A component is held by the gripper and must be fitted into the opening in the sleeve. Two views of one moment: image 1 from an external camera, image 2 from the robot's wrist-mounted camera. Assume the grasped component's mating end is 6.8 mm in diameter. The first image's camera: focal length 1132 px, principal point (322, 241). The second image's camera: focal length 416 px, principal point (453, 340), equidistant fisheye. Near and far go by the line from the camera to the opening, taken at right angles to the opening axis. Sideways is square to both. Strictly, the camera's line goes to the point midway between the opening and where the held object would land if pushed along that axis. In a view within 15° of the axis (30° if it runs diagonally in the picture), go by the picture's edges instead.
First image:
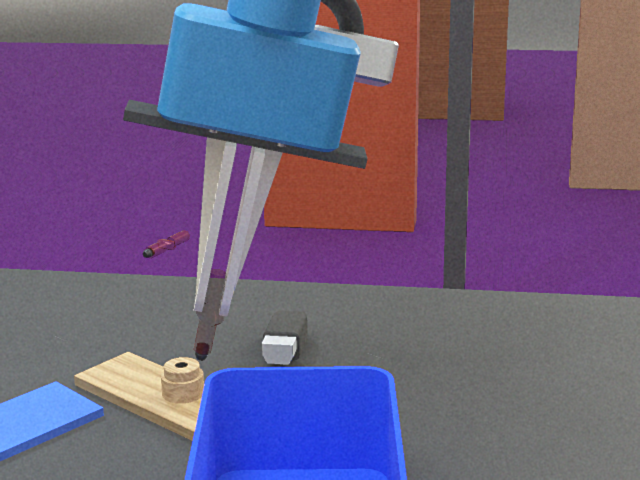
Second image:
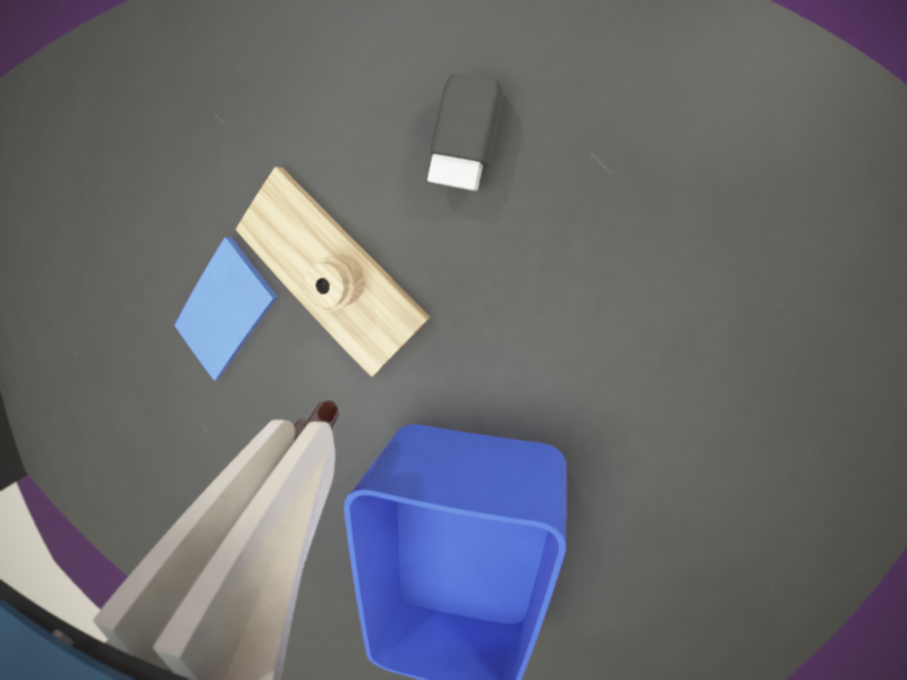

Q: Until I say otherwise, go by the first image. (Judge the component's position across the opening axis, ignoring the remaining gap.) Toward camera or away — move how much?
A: 45 mm away from the camera.
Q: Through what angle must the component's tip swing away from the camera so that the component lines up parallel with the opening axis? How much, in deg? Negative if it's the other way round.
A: -2
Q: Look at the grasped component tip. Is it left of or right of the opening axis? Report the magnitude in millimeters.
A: 11 mm right
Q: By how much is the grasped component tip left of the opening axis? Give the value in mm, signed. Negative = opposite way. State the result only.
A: -11
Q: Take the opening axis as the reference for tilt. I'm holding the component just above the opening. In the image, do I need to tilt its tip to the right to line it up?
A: Yes
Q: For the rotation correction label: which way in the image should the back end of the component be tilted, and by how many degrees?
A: Left, 13°
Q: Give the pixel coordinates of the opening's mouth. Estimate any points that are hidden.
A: (181, 364)
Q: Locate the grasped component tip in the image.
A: (200, 358)
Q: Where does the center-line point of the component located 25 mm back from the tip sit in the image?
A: (209, 316)
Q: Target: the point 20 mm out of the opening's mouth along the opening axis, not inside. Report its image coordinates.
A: (179, 333)
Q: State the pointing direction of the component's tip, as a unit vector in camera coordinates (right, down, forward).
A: [-0.22, 0.91, 0.34]
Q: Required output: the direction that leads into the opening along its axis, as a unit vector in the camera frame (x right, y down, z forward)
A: [0.01, 0.94, 0.35]
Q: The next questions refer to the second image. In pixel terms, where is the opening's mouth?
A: (322, 286)
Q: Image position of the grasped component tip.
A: (331, 405)
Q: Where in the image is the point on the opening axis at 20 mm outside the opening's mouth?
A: (297, 294)
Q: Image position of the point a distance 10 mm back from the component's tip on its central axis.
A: (324, 417)
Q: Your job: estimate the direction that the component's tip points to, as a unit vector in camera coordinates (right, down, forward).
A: [0.00, -0.29, 0.96]
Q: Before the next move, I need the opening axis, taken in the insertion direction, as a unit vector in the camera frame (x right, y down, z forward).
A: [0.23, -0.27, 0.93]
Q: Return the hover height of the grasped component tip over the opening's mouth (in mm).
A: 25
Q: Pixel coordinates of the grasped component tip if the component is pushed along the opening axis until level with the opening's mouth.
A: (357, 383)
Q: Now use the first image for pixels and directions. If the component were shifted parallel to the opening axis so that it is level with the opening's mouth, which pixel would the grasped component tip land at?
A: (202, 400)
